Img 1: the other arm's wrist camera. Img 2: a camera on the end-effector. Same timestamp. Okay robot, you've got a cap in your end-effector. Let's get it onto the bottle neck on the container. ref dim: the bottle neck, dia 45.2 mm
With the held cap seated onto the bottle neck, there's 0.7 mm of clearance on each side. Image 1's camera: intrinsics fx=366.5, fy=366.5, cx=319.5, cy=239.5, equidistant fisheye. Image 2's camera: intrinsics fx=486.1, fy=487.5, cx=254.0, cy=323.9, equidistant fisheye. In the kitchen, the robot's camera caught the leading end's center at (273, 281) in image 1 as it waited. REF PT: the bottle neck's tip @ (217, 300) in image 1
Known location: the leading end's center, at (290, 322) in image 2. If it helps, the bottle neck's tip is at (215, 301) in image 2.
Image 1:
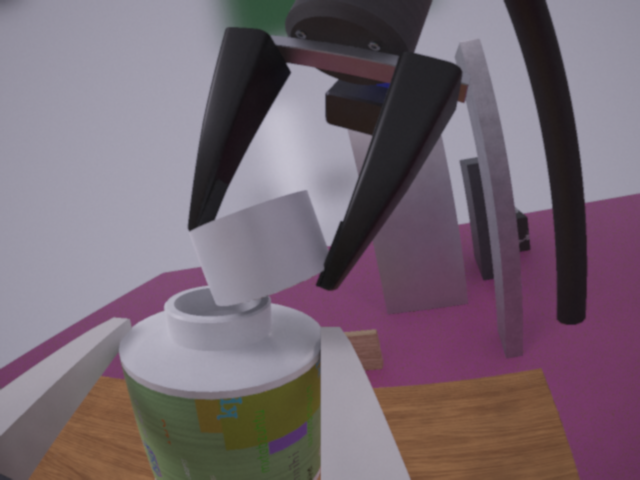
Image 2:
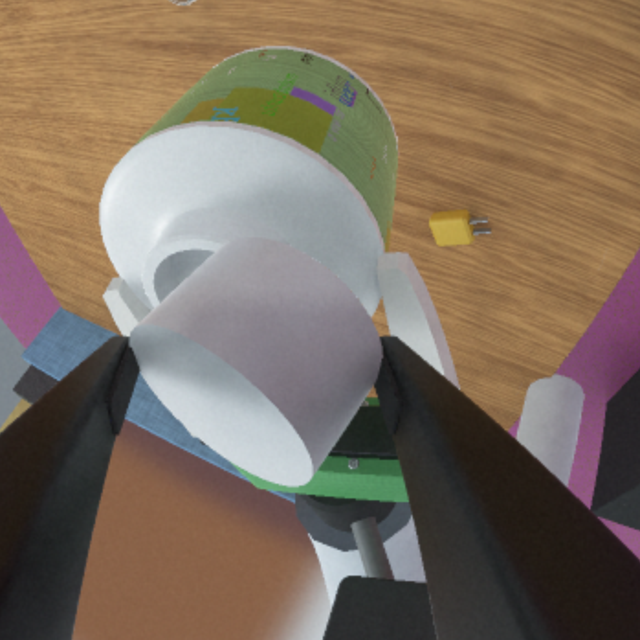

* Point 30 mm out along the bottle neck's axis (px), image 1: (212, 228)
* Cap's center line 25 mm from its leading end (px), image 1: (252, 222)
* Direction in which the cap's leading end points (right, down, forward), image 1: [0.33, 0.94, 0.09]
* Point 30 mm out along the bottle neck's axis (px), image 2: (174, 390)
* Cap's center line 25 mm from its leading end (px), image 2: (228, 396)
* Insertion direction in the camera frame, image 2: [0.28, -0.74, 0.62]
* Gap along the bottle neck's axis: 8.5 mm
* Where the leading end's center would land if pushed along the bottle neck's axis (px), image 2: (298, 298)
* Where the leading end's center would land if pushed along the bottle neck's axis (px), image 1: (274, 301)
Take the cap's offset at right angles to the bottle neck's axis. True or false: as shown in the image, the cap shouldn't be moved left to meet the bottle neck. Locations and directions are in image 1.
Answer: False
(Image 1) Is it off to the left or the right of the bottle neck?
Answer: right
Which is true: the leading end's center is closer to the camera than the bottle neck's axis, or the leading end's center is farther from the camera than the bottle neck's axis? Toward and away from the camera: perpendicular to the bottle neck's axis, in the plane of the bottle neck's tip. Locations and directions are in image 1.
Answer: Closer
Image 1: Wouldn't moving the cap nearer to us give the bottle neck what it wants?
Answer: No
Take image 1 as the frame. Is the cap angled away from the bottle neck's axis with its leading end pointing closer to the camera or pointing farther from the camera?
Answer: Closer
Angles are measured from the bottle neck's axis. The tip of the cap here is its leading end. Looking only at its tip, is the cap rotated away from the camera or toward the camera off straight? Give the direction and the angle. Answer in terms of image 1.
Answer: Toward the camera, 9°
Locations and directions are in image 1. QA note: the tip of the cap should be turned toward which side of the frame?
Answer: Left
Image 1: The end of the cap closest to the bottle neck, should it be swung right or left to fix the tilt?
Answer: It should be swung left.
